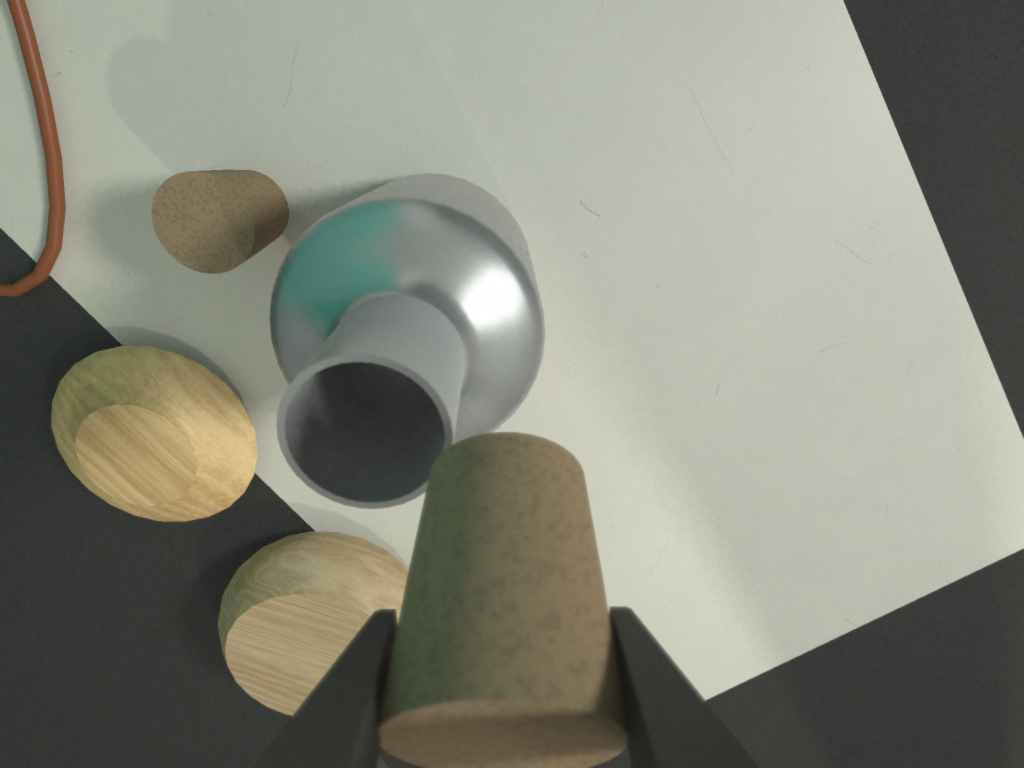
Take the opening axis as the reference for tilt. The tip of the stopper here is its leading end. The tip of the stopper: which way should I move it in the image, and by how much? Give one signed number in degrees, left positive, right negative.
-3.1°
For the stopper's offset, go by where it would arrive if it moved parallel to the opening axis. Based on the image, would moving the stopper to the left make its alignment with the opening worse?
No
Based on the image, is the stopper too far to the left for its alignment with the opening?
No
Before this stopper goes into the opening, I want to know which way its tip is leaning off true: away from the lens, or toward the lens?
Toward the lens
